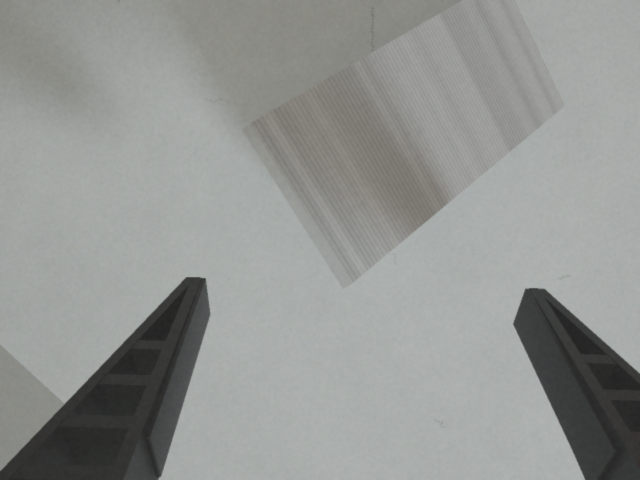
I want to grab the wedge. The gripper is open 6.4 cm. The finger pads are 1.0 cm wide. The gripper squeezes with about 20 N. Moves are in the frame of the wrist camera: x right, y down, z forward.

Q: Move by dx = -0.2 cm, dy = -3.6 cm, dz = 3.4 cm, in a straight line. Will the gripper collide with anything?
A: Yes

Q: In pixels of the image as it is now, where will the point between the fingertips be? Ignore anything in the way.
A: [344, 155]

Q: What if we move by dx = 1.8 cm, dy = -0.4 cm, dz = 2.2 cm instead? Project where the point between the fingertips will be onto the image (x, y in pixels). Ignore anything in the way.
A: [427, 273]

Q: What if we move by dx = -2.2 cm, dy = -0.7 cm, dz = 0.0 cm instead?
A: [258, 269]
